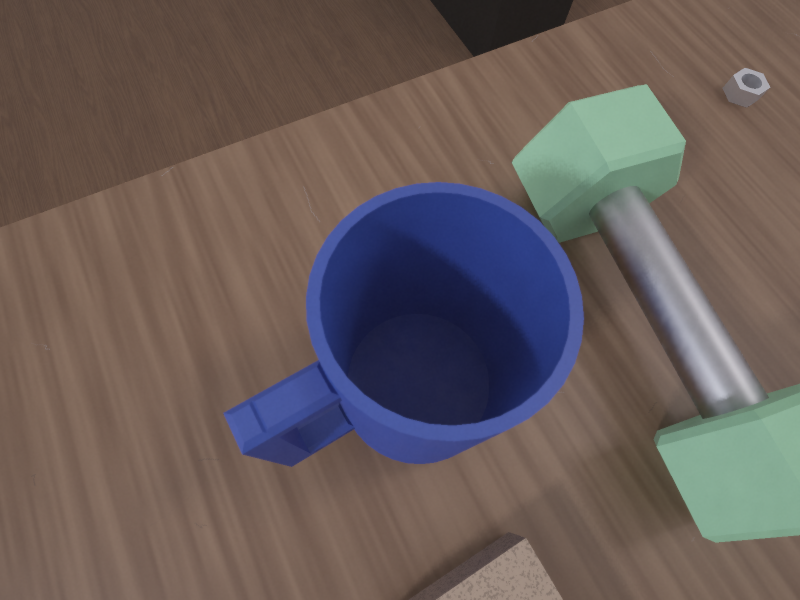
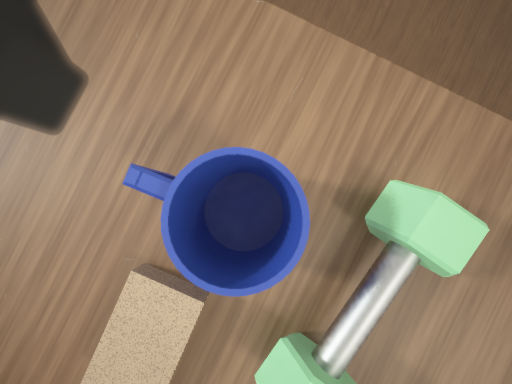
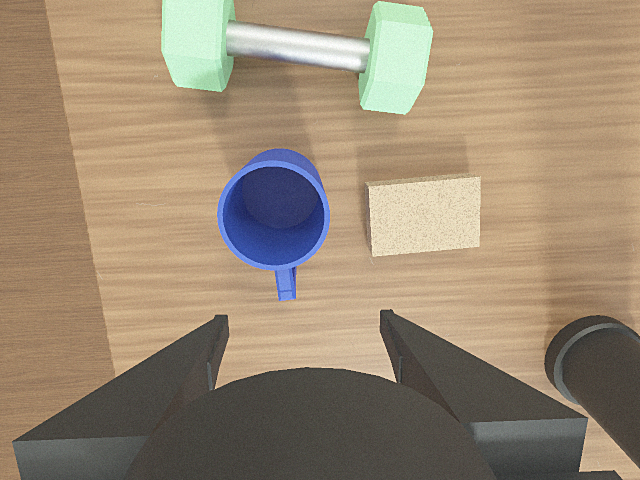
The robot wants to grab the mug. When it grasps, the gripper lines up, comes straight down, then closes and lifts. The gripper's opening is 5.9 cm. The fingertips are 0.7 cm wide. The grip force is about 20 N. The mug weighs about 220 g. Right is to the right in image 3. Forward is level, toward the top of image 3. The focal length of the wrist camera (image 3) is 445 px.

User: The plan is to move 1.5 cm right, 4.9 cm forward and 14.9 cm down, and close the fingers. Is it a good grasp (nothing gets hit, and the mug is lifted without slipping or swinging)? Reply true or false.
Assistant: false

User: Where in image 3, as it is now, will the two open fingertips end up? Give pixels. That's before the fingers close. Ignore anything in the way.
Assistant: (279, 159) and (365, 158)

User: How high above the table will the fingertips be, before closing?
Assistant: 7.2 cm
